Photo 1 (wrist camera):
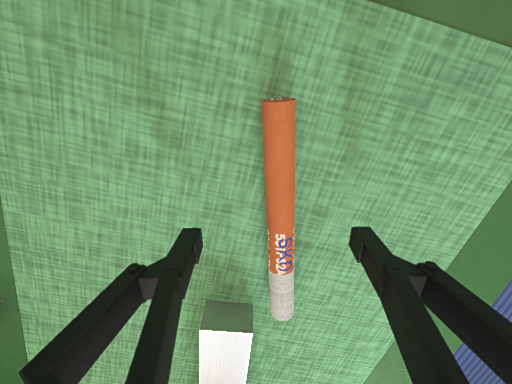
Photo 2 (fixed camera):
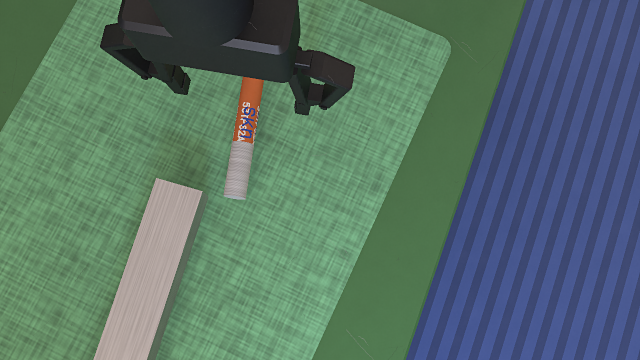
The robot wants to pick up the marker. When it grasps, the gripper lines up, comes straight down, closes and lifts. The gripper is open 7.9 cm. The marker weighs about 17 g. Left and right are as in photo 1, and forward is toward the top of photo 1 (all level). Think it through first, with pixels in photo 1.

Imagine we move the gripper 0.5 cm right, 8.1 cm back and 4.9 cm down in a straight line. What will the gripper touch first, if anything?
Path of the gripper's tip: (276, 236) to (275, 283)
Height above the table: 2.1 cm to -2.8 cm
After 4.2 cm, a finger hits the table at (336, 255).
Answer: The table
